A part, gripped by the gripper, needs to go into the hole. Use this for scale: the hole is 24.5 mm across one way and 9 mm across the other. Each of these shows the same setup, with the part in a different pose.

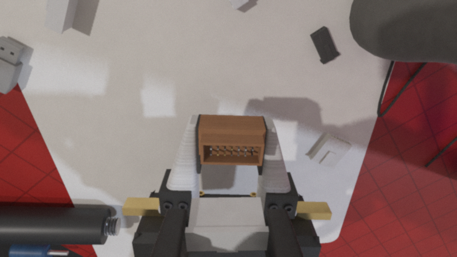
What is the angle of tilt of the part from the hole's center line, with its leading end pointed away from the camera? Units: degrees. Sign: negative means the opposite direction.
0
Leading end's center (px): (226, 205)
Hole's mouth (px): (231, 154)
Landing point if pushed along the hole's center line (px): (226, 163)
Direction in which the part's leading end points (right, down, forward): [-0.02, -0.51, 0.86]
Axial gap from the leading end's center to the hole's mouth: 24.4 mm

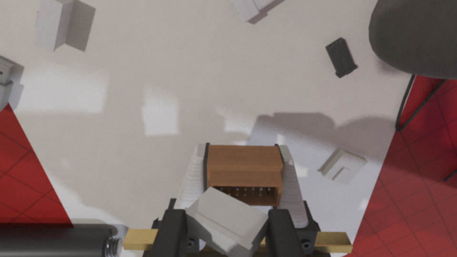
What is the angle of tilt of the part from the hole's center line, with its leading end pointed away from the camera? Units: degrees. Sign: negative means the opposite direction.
4
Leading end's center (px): (238, 208)
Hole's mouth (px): (245, 195)
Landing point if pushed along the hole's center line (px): (237, 194)
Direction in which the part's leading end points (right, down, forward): [0.55, -0.43, 0.71]
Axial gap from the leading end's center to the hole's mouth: 6.7 mm

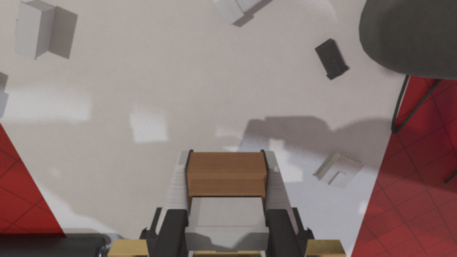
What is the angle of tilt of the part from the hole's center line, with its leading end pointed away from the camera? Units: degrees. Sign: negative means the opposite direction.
0
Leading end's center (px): (226, 205)
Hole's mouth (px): (226, 204)
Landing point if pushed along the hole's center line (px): (226, 204)
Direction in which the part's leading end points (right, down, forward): [0.00, -0.52, 0.85]
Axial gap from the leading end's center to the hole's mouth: 0.4 mm

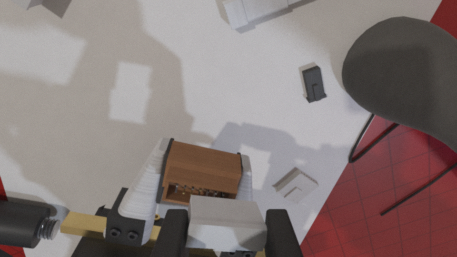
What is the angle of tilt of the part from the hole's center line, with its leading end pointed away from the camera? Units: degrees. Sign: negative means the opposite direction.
9
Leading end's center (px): (221, 207)
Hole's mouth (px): (199, 196)
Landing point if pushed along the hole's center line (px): (221, 196)
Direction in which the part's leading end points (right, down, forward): [-0.16, -0.38, 0.91]
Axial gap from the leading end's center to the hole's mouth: 5.5 mm

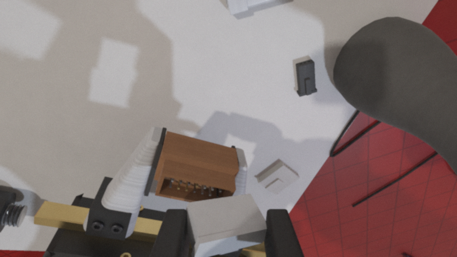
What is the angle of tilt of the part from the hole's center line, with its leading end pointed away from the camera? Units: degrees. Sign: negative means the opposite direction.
-5
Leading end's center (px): (217, 205)
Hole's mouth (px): (195, 192)
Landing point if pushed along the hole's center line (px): (217, 196)
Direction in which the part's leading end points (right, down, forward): [-0.37, -0.61, 0.70]
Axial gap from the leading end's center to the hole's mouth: 4.2 mm

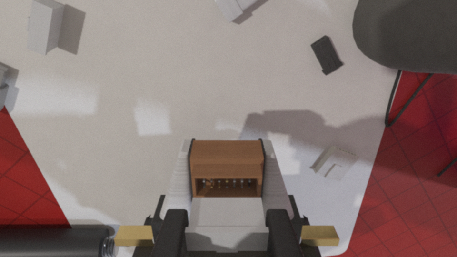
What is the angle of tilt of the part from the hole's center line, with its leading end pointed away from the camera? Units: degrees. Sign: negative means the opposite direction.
0
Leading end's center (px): (226, 205)
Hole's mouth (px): (226, 187)
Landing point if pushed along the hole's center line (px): (226, 186)
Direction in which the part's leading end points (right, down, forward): [0.00, -0.52, 0.85]
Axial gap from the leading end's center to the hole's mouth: 9.5 mm

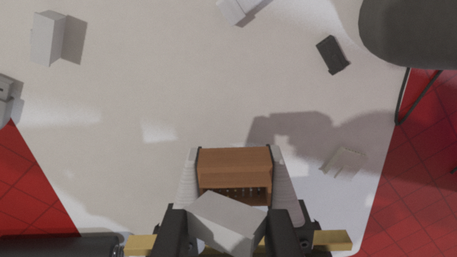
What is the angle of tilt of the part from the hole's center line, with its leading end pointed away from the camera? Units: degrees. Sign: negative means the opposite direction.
15
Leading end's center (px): (236, 210)
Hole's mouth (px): (235, 196)
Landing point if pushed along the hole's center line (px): (235, 196)
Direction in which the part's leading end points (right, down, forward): [0.50, -0.26, 0.82]
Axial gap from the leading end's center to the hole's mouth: 6.8 mm

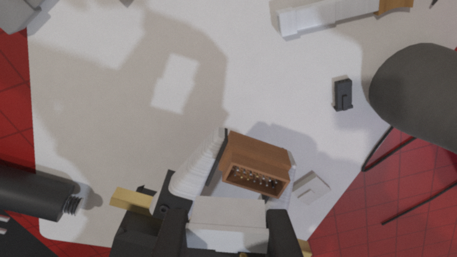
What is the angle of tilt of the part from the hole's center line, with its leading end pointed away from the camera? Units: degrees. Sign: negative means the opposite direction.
2
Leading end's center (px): (229, 205)
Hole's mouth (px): (256, 181)
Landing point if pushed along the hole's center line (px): (230, 172)
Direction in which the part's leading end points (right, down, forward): [0.08, -0.48, 0.87]
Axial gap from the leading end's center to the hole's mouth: 18.4 mm
